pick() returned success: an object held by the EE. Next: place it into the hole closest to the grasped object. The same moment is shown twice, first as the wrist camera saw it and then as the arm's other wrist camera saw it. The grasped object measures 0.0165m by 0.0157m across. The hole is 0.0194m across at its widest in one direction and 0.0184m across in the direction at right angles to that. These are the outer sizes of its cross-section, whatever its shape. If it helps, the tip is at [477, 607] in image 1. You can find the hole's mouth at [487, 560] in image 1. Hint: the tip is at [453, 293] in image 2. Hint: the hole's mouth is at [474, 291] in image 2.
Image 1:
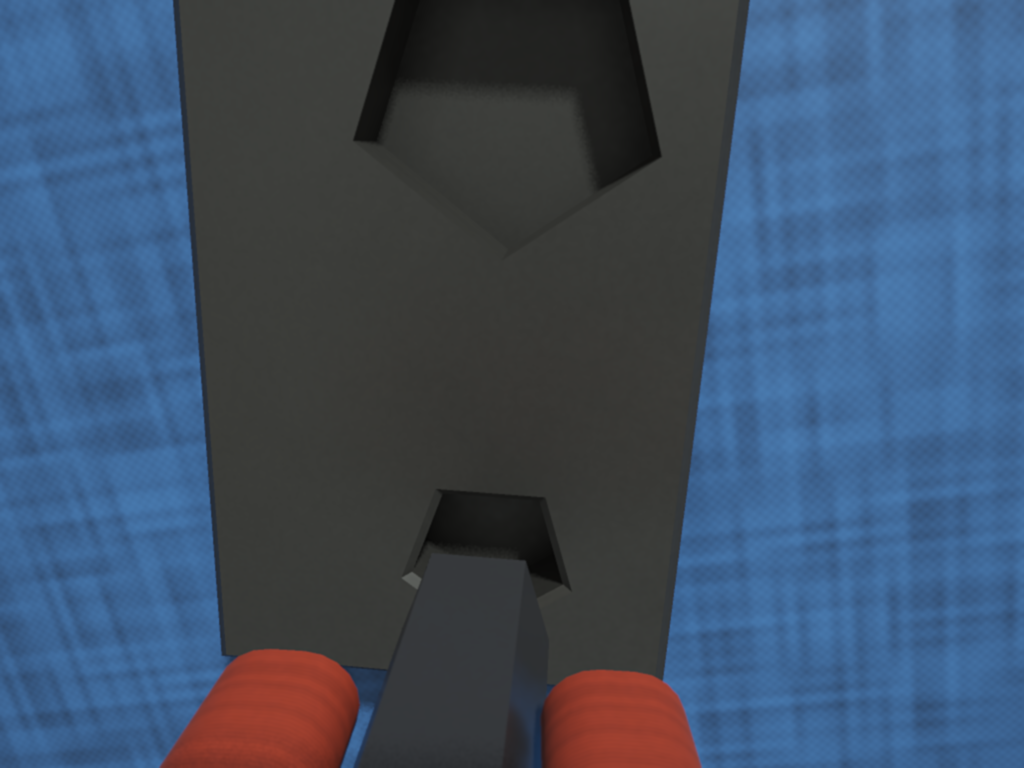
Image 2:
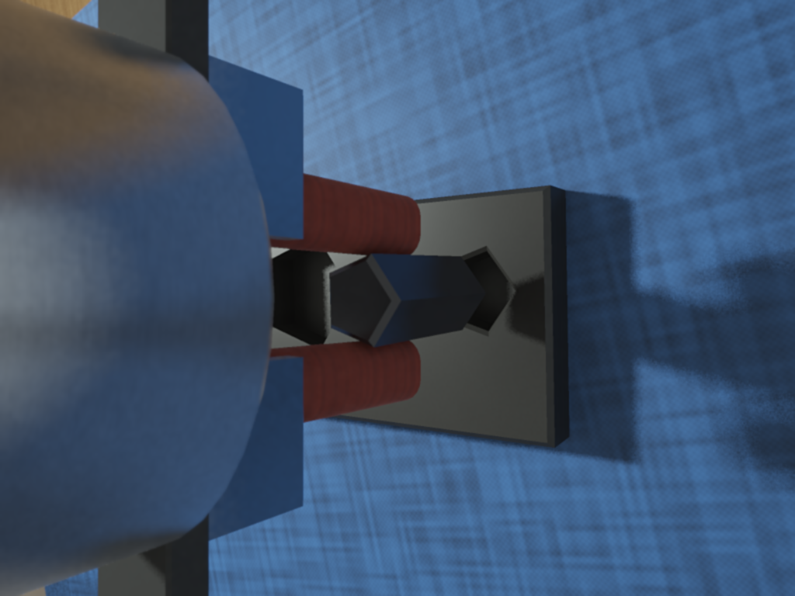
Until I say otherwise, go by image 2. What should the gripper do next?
It's lined up and straight, so push it straight in.
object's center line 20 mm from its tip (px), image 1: [450, 738]
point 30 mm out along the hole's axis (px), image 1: [451, 734]
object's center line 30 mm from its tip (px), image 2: [376, 299]
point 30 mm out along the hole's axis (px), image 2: [407, 296]
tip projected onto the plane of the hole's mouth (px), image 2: [473, 291]
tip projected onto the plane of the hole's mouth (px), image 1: [487, 559]
